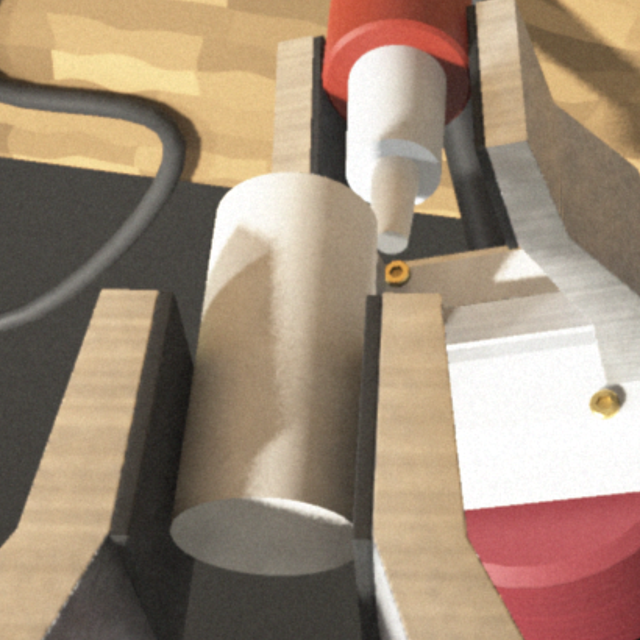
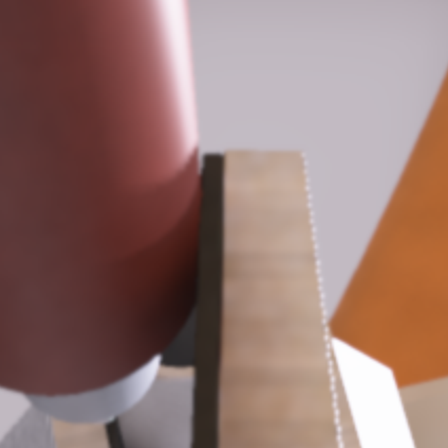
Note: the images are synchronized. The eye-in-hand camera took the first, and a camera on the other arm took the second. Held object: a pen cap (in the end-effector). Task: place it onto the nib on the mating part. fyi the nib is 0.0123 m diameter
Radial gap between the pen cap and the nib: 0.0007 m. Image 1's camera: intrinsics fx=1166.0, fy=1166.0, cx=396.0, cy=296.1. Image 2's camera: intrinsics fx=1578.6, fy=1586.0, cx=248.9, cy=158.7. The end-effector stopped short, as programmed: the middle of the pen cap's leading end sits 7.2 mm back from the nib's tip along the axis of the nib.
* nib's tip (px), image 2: (99, 402)
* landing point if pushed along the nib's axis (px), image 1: (303, 172)
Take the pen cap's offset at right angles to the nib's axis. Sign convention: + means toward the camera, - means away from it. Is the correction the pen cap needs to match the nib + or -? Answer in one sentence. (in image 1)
The correction is -.
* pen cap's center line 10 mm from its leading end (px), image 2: (190, 348)
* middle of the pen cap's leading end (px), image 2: (183, 297)
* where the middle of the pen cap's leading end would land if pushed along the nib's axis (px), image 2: (179, 262)
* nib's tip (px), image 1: (391, 242)
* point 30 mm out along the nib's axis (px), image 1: (380, 476)
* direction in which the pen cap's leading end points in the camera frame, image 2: [-0.03, -0.55, -0.83]
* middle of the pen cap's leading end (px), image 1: (298, 223)
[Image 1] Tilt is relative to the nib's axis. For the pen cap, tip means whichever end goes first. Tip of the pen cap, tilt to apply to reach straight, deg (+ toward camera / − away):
-5°
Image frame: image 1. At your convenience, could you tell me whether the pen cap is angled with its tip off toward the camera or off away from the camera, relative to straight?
Toward
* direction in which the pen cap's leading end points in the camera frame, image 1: [0.03, -0.82, 0.57]
